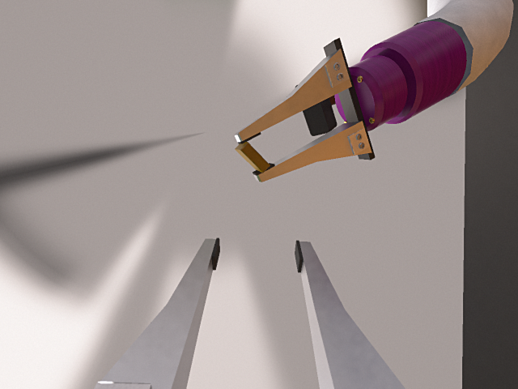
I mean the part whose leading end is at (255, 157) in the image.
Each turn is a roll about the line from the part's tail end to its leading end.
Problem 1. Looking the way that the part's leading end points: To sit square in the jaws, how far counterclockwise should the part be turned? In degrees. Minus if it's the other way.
20
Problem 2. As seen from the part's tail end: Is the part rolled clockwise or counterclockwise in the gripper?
clockwise
